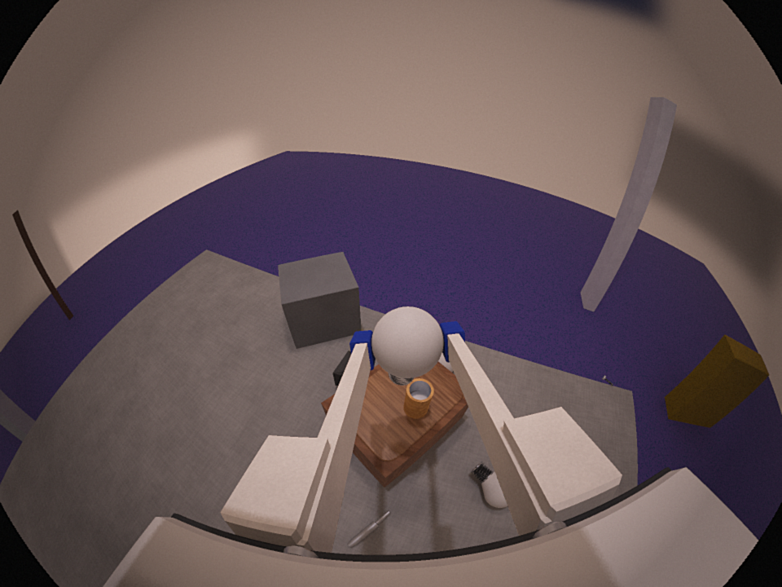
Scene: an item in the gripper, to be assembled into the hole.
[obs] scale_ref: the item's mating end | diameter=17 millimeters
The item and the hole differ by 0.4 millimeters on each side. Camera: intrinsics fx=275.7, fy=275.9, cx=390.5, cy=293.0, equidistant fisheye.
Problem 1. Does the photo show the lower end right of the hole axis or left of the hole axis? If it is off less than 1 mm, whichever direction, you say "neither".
Left
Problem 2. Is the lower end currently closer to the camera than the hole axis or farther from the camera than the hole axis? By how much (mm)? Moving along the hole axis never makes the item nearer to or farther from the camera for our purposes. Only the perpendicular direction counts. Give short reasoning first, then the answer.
Lower end at (401, 373), hole at (420, 390)
Gap along the axis ≈ 51.1 mm
Pushed straight in, it lands at (397, 408)
Its miss has a component of 22.0 px closer to the camera
Scale that way ≈ 1.12 px/mm
Offset = 22.0 / 1.12 = 19.6 mm
=> 19.6 mm closer
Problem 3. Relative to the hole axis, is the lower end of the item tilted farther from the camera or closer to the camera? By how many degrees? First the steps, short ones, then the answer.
If it were straight, the item would be seen about 32° from end-on
It's seen about 24° from end-on
Its tail end leans 32 - 24 = 8° closer to the camera, so its lower end points farther from the camera
=> 8° farther
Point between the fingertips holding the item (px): (407, 340)
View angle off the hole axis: 30°
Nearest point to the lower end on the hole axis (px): (429, 352)
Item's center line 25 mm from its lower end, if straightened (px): (404, 349)
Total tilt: 8°
